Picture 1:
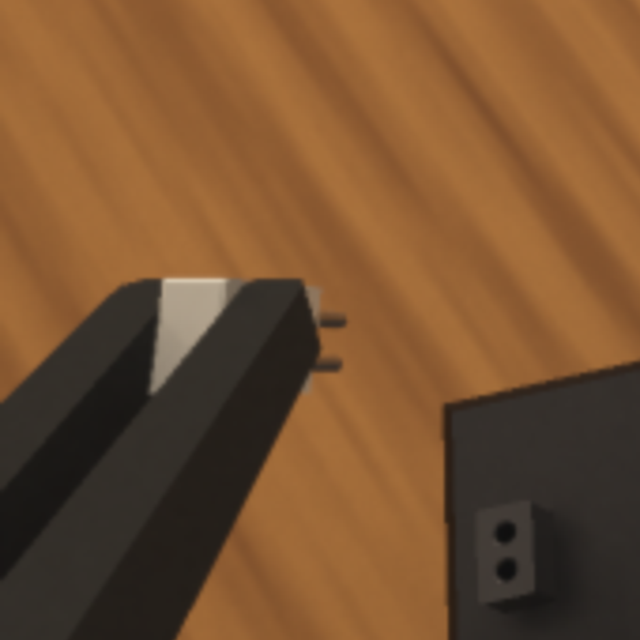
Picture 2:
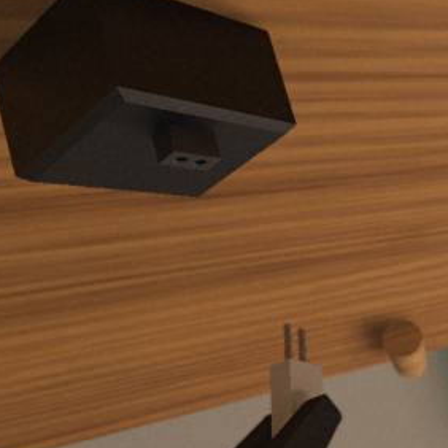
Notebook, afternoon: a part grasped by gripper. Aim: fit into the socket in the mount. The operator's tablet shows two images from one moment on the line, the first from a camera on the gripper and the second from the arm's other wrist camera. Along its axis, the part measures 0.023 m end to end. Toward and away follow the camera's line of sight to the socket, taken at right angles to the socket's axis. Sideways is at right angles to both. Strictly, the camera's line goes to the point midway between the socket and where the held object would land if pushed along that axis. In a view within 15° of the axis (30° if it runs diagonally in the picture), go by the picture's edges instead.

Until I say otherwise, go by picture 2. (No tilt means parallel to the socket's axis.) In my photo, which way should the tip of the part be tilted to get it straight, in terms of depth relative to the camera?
Toward the camera

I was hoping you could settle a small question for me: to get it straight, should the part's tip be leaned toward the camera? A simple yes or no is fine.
Yes

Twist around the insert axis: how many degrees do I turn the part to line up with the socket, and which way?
13°, counterclockwise

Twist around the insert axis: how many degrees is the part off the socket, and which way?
13°, clockwise

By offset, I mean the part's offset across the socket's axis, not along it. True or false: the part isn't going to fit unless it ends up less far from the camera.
True

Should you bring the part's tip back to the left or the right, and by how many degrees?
The left, 11°

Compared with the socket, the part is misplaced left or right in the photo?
Right
